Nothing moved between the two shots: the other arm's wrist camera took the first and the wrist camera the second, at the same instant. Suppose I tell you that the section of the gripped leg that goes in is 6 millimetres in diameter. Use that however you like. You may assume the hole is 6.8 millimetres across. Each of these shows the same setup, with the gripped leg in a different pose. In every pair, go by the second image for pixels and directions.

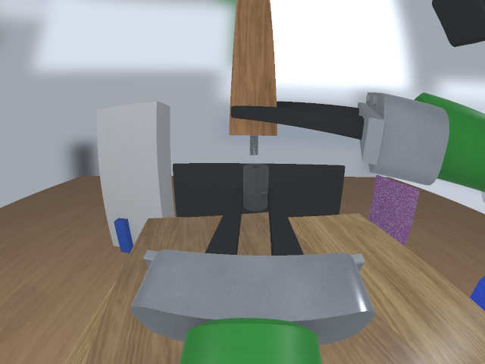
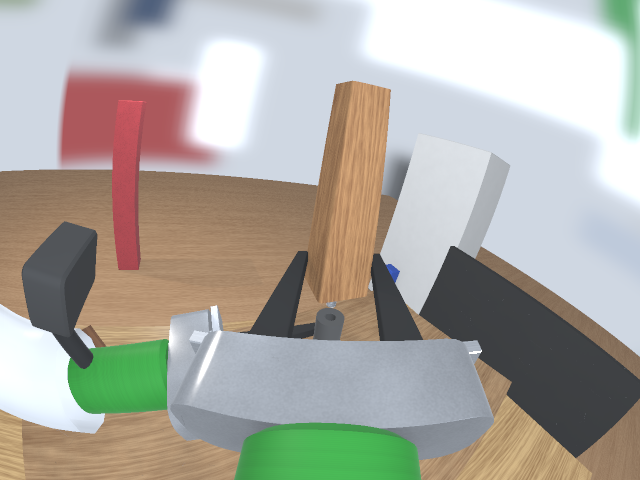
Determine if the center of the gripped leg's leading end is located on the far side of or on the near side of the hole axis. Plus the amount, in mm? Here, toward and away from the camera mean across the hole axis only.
Far side, 1.1 mm
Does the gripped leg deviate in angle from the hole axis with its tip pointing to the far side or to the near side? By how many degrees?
Far side, 1 degree
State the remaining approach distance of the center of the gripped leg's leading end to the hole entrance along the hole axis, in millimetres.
8.7 mm

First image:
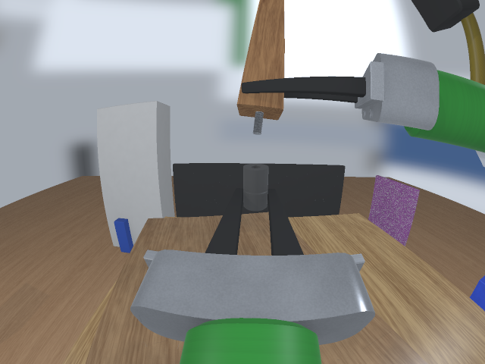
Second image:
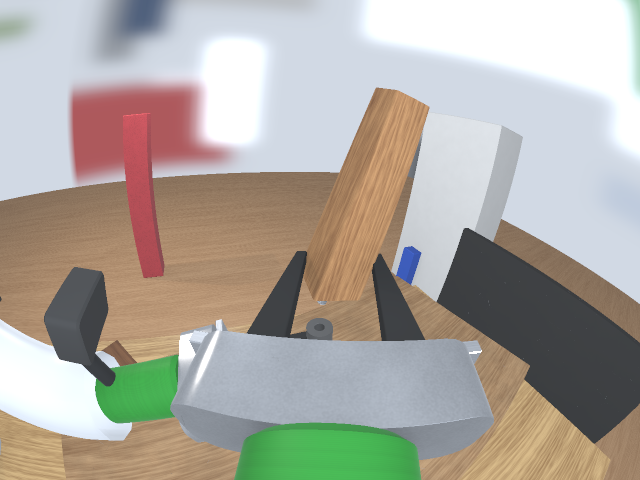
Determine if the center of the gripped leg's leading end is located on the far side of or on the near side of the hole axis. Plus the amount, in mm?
Near side, 0.1 mm
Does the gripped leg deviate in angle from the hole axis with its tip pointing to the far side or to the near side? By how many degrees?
Far side, 1 degree
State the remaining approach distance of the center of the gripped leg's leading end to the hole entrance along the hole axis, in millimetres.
22.6 mm

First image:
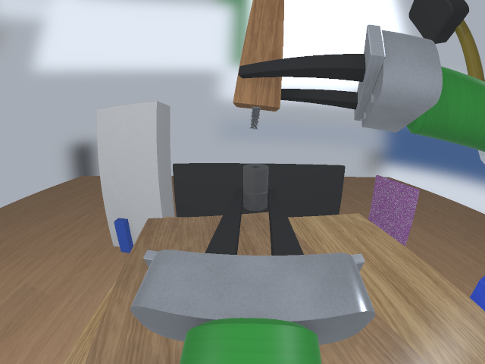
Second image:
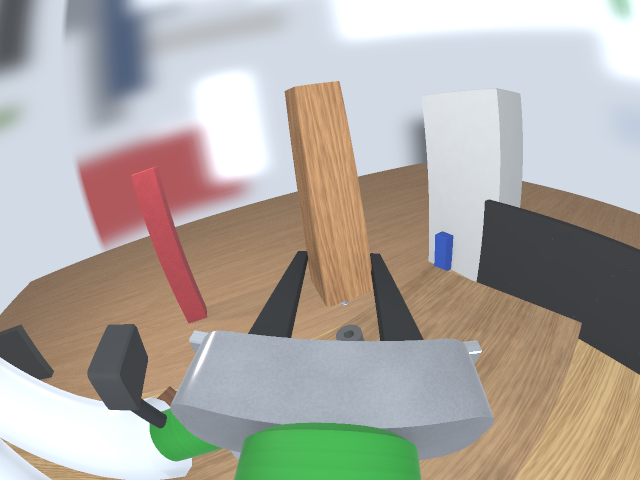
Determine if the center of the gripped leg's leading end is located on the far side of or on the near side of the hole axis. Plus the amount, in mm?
Far side, 2.4 mm
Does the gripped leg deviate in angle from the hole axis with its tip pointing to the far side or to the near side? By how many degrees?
Far side, 5 degrees
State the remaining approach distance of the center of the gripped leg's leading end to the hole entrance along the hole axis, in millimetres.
25.7 mm

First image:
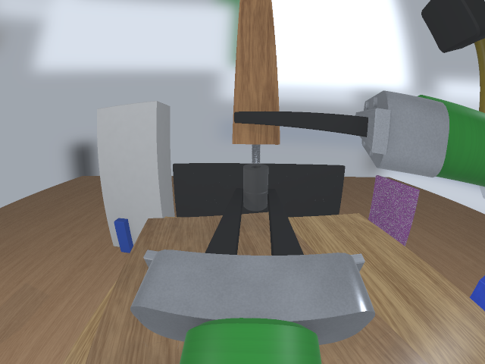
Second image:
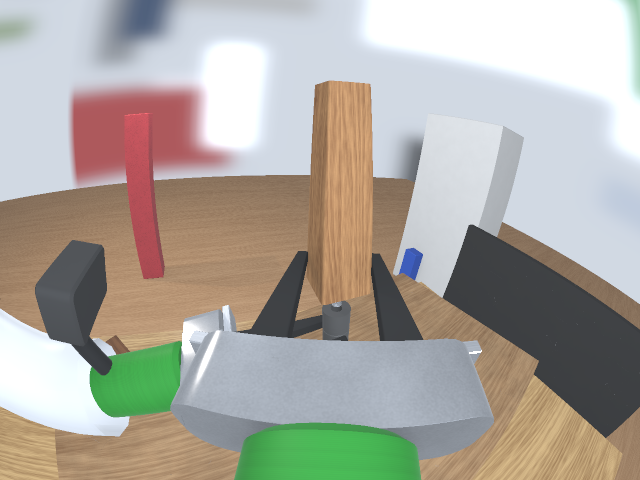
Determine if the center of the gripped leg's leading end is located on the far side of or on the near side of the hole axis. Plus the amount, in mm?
0.0 mm
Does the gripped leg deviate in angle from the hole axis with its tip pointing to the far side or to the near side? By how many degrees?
0 degrees
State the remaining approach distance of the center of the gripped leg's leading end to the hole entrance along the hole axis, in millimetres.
3.0 mm
